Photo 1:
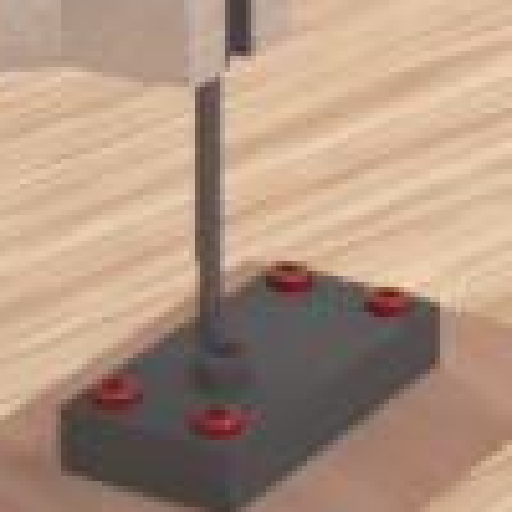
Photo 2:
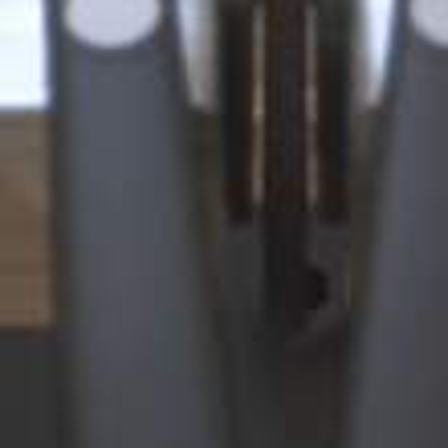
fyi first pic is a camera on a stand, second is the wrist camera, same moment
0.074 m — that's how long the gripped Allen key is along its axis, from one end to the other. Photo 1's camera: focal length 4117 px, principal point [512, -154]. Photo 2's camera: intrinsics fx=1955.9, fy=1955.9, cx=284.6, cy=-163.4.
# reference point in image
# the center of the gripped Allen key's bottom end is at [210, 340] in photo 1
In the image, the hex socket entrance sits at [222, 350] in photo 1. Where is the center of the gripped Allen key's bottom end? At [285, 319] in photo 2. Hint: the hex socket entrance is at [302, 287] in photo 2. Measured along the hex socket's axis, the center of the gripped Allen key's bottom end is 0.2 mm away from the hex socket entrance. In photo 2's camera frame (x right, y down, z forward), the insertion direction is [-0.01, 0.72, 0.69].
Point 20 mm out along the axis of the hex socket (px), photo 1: [219, 216]
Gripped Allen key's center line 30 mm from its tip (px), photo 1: [208, 139]
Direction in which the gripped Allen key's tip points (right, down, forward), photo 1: [-0.02, 0.95, 0.31]
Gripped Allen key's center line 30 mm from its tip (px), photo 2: [285, 81]
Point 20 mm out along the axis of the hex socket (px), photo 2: [308, 138]
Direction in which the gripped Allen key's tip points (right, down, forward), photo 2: [0.00, 0.73, 0.68]
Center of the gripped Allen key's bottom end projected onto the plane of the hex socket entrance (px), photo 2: [285, 320]
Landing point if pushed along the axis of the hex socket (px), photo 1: [210, 341]
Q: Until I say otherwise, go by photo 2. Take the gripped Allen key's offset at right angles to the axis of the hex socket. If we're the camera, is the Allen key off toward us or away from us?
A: toward us
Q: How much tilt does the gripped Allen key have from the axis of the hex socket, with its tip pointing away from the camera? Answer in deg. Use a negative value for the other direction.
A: 0
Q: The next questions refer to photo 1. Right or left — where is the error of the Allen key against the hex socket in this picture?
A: Left
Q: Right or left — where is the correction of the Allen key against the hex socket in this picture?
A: Right
